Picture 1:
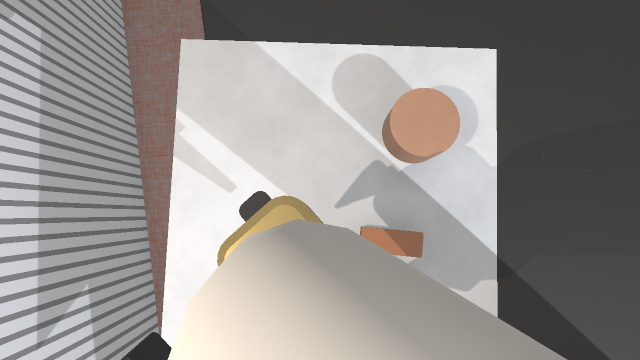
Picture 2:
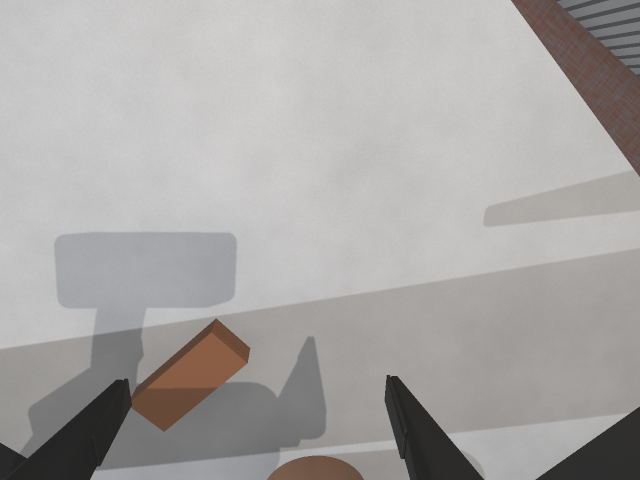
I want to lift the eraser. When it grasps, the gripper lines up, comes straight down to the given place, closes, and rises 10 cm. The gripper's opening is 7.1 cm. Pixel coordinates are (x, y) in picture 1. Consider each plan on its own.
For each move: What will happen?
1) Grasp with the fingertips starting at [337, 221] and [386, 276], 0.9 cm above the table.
A finger catches its edge, and pushes it aside.
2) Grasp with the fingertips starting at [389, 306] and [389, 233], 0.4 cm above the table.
A finger hits the eraser on the way in.
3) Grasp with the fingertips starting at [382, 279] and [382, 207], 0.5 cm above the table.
It's held firmly, and lifts cleanly.
